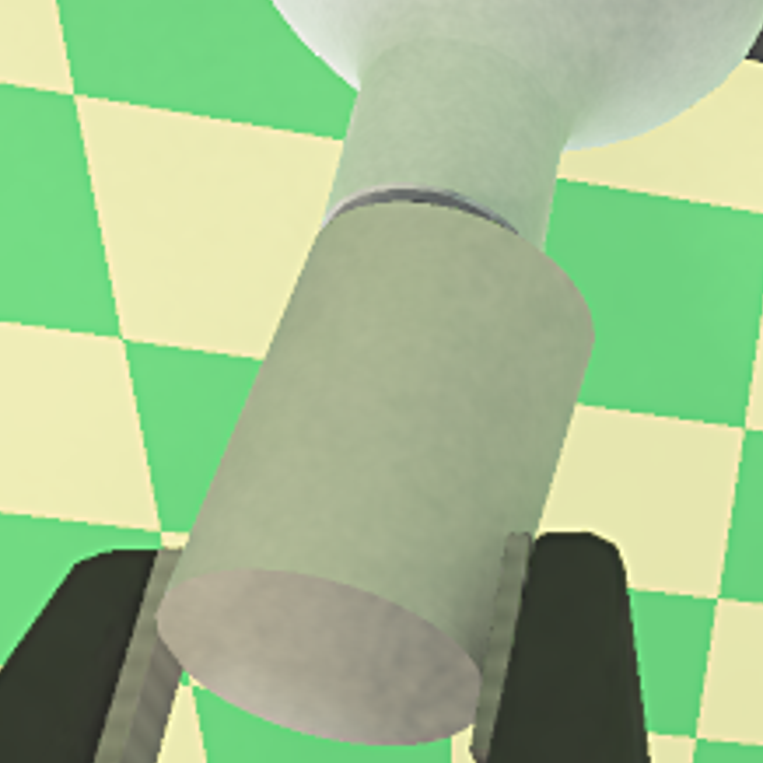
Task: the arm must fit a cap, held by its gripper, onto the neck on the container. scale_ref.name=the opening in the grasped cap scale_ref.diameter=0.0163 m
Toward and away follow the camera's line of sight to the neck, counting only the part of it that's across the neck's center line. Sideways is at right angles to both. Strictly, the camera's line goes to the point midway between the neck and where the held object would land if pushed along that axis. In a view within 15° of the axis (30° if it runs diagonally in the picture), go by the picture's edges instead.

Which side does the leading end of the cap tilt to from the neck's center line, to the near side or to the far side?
Near side
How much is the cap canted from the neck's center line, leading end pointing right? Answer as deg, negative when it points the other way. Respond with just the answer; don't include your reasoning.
5
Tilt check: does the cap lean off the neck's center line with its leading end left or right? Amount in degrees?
Right, 5 degrees
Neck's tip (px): (428, 266)
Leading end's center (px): (454, 303)
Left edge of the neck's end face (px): (318, 237)
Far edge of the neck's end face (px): (414, 336)
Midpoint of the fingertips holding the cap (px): (356, 556)
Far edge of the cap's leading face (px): (436, 384)
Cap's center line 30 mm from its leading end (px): (332, 640)
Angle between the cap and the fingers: 7 degrees
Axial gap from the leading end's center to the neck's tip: 3.7 mm
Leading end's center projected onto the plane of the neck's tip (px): (462, 268)
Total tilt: 7 degrees
